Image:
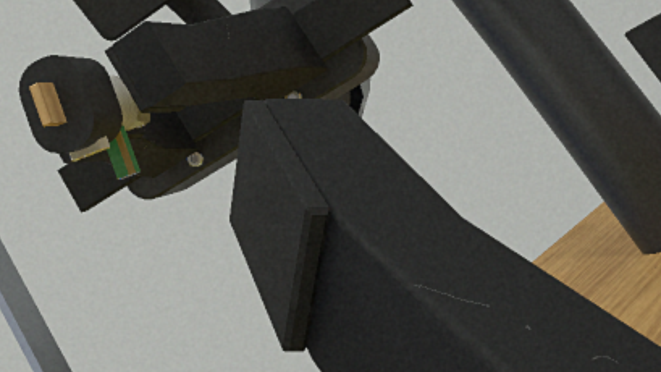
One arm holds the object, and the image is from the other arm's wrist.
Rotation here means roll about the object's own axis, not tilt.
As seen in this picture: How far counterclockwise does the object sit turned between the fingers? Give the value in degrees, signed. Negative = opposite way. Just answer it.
-11
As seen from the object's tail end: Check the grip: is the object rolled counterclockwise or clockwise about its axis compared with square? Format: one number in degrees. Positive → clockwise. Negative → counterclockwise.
-11
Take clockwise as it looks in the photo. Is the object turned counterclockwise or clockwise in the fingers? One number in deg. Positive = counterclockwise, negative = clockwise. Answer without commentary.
-11
